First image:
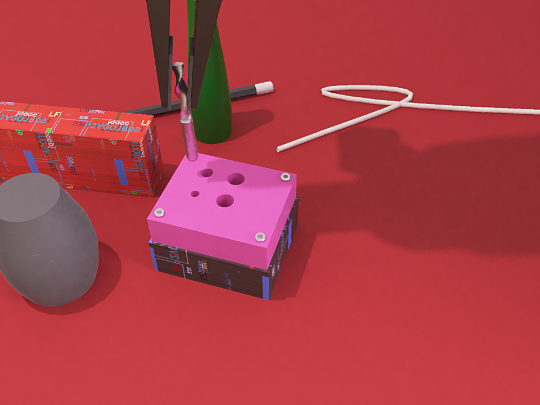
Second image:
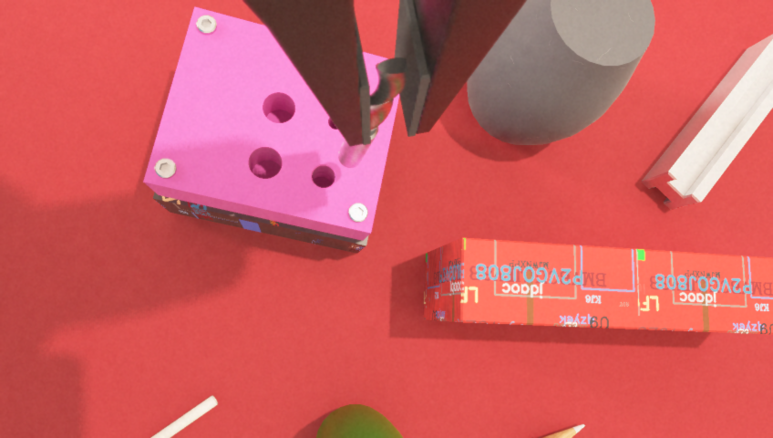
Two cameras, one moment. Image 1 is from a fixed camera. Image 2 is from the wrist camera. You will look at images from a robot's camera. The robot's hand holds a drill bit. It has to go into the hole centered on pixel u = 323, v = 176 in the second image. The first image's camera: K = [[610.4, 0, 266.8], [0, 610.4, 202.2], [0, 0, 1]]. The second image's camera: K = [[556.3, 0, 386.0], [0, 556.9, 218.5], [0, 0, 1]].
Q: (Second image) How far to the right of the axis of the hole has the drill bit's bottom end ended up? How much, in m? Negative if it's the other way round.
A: +0.0069
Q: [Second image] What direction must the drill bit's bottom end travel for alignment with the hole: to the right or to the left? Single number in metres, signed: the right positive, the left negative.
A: -0.0069
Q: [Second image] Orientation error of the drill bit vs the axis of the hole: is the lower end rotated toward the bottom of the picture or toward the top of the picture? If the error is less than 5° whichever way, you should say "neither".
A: neither
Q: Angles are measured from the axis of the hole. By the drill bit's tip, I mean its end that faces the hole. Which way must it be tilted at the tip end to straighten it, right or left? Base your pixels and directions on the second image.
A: right
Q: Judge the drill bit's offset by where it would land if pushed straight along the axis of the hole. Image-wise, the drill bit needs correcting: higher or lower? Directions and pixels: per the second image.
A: Lower
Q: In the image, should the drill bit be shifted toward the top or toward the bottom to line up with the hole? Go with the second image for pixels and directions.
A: Toward the bottom
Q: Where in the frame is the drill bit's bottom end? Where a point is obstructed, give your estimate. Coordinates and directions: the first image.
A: [192, 156]
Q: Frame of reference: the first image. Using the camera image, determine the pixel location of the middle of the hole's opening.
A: [206, 172]
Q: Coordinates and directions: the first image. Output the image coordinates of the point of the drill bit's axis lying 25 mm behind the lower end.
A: [186, 124]
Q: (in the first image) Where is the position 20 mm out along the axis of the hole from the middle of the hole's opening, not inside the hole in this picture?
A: [204, 148]
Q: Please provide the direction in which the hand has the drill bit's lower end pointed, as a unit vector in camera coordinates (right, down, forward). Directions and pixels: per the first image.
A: [0.04, 0.68, 0.73]
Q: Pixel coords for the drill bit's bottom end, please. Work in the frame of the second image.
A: [349, 157]
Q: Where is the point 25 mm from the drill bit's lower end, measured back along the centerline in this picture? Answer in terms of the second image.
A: [362, 131]
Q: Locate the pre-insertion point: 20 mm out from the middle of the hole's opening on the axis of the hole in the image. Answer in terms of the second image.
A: [327, 160]
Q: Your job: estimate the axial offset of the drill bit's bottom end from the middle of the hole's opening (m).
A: 0.0149
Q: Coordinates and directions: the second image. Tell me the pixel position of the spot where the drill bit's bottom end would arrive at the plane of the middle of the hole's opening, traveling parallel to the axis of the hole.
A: [345, 169]
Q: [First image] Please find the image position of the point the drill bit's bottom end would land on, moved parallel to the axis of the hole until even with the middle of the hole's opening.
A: [194, 174]
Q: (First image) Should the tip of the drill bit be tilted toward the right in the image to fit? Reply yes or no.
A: no
